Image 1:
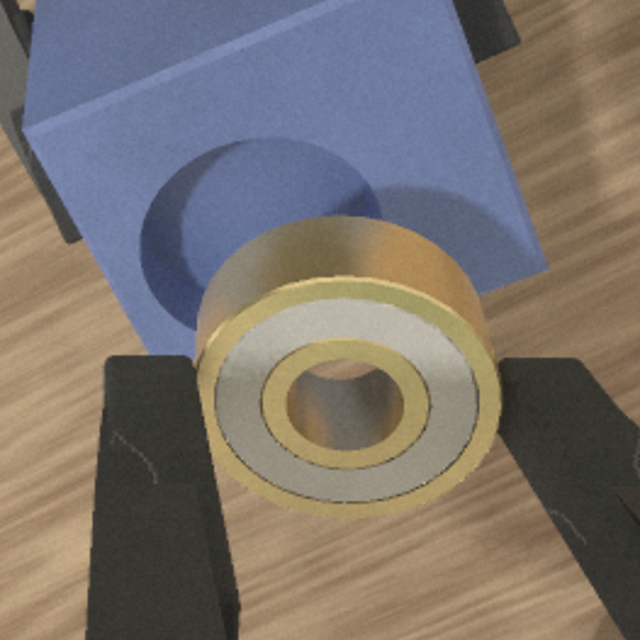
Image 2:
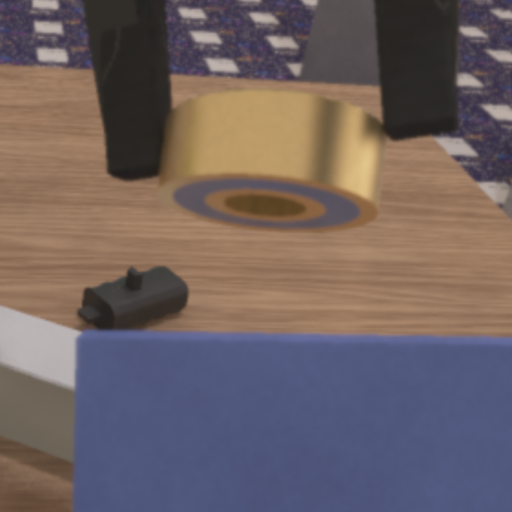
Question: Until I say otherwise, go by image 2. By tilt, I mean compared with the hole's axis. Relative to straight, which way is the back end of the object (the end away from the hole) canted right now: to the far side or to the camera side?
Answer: Camera side

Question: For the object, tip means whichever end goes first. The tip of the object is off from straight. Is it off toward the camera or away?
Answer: away

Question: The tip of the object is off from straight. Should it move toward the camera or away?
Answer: toward

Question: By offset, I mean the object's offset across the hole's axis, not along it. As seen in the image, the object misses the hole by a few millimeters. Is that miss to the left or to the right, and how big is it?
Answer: To the left, 5 mm

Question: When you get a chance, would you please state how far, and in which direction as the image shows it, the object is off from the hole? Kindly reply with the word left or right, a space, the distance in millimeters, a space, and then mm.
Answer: left 5 mm

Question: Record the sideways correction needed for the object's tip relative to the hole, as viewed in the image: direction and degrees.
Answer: Right, 7.9°

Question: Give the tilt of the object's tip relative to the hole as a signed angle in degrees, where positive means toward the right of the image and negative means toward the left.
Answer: -7.9°

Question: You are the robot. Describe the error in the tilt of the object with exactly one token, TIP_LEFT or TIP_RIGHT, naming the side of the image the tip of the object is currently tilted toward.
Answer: TIP_LEFT

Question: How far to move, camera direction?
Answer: 2 mm away from the camera.
